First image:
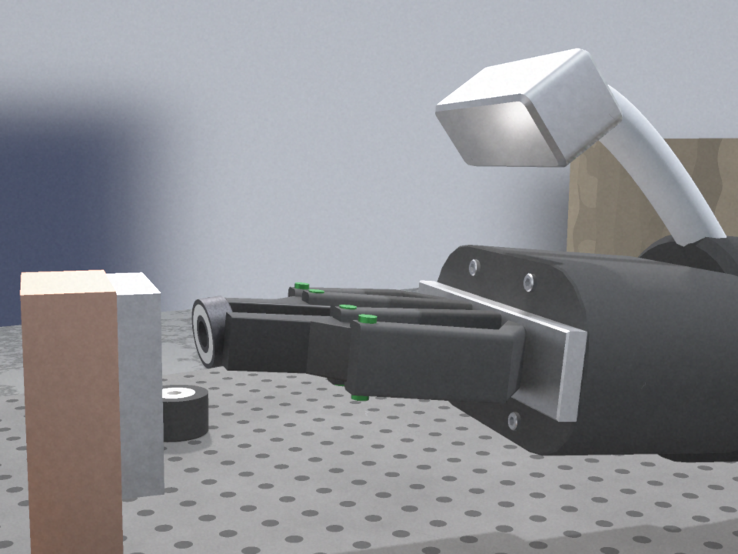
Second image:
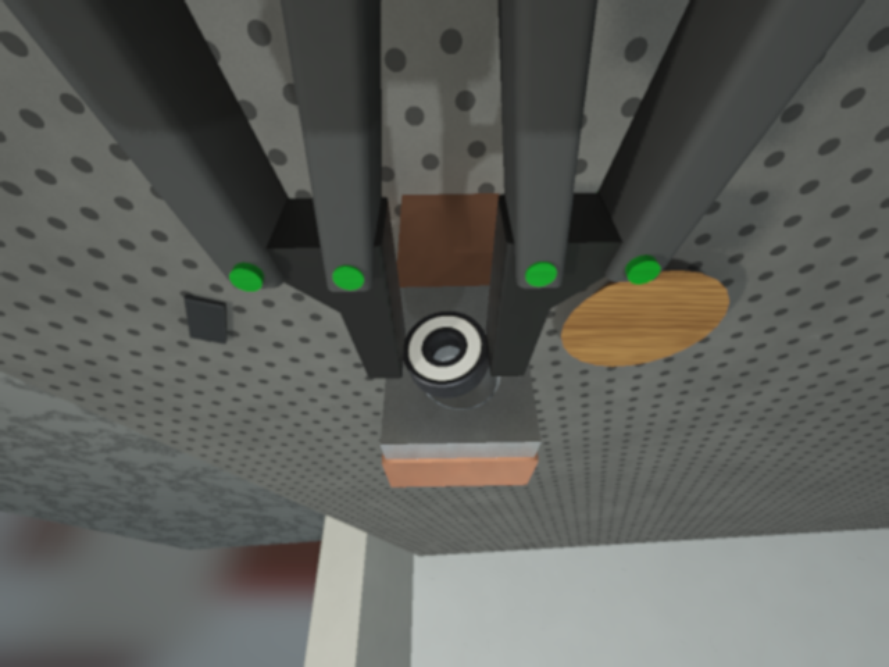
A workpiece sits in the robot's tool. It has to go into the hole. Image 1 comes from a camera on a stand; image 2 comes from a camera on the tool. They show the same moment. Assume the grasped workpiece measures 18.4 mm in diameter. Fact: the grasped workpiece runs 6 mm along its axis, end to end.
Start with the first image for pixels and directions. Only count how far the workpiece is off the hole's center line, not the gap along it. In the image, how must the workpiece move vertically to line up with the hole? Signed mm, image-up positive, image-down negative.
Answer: -4.8 mm
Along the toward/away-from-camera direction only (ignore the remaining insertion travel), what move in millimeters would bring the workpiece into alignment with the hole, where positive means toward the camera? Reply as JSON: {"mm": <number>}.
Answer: {"mm": 2.1}
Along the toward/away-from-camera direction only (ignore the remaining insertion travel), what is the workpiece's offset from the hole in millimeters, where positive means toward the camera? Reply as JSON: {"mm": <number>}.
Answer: {"mm": -2.1}
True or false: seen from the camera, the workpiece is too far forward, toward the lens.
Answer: False
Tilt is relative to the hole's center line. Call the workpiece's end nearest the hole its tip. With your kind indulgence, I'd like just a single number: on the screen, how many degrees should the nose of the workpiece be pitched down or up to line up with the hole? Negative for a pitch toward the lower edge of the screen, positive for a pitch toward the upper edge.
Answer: +7°
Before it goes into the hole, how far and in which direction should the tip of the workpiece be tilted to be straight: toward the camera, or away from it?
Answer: 7° away from the camera
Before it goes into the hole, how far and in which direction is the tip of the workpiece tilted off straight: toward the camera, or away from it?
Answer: 7° toward the camera
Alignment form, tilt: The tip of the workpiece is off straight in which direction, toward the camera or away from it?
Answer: The tip is off straight by 7° toward the camera.
